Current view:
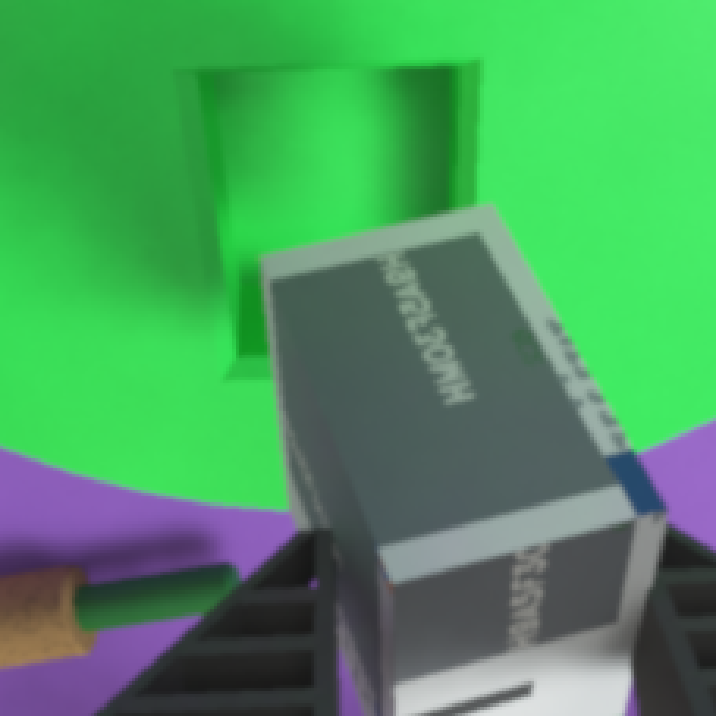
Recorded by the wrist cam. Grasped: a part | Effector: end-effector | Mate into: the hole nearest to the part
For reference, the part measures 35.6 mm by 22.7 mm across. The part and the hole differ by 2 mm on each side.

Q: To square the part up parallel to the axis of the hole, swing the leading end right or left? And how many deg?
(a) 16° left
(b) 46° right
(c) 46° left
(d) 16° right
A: d
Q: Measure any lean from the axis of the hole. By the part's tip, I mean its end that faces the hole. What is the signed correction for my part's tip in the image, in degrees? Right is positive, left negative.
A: 16°
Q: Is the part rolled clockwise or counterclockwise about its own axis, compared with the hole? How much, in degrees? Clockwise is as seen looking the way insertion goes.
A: 0°
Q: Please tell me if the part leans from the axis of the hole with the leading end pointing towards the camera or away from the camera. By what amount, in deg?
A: 0°
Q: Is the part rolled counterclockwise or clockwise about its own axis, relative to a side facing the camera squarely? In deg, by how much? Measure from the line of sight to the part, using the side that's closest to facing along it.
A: clockwise, 16°
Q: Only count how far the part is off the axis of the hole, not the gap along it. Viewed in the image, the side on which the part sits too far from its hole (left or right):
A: Right
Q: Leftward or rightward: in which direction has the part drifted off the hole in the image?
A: Rightward
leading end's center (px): [381, 366]
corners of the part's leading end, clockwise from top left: [259, 256], [492, 202], [479, 454], [287, 504]
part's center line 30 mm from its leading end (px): [481, 589]
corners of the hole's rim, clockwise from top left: [195, 86], [461, 75], [453, 361], [235, 368]
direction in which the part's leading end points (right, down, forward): [-0.30, -0.76, 0.58]
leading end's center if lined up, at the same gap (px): [338, 364]
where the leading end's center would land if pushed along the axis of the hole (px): [376, 239]
